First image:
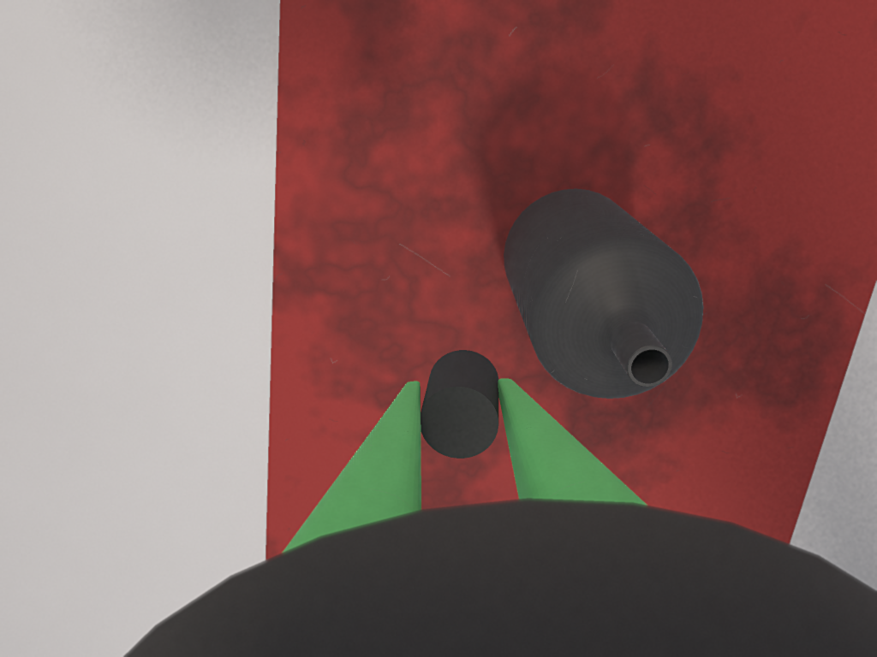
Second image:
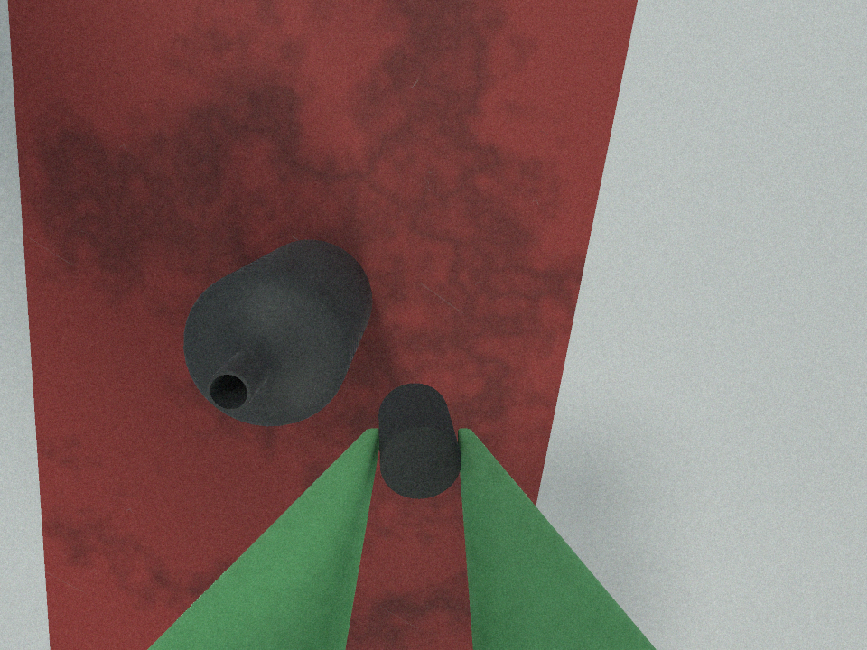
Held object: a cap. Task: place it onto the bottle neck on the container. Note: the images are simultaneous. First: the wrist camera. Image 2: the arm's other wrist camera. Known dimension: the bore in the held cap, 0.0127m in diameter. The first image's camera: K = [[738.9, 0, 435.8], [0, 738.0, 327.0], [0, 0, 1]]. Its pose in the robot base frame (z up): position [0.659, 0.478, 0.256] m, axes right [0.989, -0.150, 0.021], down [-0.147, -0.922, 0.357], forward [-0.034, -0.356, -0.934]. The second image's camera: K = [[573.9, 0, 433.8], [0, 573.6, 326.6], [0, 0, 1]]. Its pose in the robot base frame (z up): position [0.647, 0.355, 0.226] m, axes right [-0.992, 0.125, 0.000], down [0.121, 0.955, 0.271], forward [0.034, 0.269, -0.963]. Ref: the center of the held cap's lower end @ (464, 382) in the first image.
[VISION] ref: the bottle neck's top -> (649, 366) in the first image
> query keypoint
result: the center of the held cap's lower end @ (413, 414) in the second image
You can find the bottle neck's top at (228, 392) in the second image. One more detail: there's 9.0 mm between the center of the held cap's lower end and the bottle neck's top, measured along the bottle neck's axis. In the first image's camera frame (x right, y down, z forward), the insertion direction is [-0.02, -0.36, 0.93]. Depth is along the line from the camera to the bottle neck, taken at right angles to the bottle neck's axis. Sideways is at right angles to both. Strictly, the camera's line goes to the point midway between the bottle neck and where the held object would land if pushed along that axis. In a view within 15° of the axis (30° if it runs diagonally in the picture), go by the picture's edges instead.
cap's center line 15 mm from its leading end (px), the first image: (460, 411)
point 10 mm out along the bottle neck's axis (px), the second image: (213, 409)
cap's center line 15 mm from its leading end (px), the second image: (418, 448)
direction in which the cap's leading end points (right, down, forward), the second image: [-0.10, -0.31, 0.95]
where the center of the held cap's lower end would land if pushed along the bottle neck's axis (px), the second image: (414, 398)
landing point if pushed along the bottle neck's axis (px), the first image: (461, 365)
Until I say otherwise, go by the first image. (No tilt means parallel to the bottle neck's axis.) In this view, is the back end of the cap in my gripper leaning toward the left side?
Yes
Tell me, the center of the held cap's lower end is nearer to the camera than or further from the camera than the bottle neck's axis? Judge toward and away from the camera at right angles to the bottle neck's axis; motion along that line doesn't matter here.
nearer
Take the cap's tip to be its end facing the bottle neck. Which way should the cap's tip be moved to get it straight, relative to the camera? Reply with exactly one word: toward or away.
toward
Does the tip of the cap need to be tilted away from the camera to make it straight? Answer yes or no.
no
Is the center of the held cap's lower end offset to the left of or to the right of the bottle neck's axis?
left
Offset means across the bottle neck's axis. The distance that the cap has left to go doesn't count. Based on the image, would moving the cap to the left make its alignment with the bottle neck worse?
Yes
